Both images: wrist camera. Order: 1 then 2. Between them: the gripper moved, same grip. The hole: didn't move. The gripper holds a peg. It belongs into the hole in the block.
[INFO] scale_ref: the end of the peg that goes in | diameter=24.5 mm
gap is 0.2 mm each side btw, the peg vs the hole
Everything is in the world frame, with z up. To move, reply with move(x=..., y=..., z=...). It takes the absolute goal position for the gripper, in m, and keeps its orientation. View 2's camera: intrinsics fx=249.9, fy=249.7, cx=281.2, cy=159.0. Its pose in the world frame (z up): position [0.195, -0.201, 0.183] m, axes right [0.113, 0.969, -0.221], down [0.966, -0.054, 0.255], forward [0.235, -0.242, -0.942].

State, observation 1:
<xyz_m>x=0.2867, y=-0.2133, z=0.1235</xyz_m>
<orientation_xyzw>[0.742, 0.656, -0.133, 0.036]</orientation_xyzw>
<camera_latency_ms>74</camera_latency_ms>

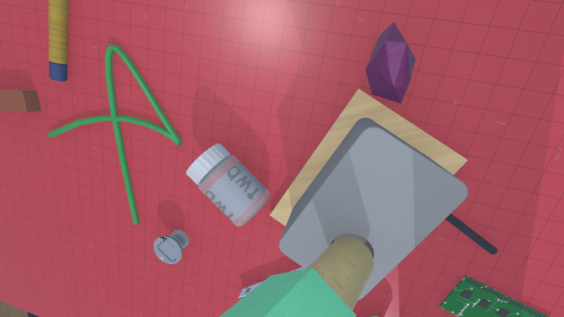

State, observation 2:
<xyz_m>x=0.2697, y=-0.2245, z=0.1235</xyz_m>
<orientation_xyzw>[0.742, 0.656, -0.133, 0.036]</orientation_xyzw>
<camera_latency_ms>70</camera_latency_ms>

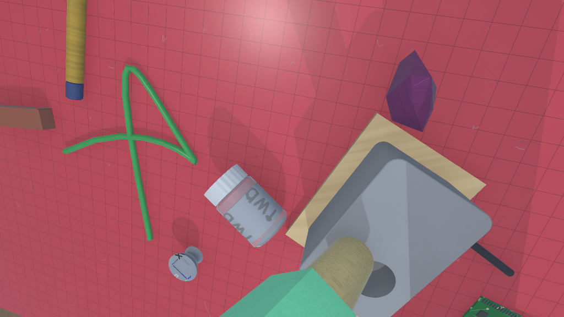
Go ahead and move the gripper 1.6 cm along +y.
move(x=0.2697, y=-0.2085, z=0.1235)
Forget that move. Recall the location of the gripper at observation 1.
x=0.2867, y=-0.2133, z=0.1235
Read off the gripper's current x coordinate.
0.2697 m
